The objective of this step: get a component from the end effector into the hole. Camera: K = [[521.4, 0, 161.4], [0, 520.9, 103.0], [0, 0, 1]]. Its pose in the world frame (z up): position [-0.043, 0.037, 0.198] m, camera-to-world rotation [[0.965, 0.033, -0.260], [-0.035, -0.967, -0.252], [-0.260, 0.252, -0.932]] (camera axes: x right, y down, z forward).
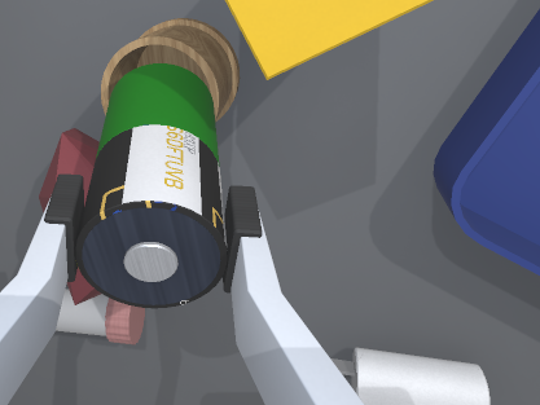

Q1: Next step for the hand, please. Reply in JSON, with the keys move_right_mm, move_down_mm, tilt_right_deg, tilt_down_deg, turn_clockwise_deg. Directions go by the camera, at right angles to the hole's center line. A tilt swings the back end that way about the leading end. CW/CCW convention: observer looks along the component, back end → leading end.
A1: {"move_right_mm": -3.1, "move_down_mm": -1.7, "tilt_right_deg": -12, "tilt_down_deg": -16, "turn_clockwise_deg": 0}

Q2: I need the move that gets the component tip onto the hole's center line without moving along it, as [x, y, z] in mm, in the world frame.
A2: [-3.0, 1.8, 0.0]

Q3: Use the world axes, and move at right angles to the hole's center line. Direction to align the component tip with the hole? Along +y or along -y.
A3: +y

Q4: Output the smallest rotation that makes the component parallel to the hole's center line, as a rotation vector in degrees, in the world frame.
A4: [-17, -12, 0]

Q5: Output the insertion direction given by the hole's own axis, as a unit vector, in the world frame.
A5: [0.00, 0.00, -1.00]
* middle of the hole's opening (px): (158, 97)
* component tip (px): (161, 109)
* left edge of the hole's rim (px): (108, 94)
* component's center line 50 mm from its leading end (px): (153, 223)
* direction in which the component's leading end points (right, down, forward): [0.04, -0.52, 0.85]
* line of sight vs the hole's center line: 21 deg
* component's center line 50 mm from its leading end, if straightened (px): (103, 167)
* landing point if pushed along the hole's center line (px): (167, 103)
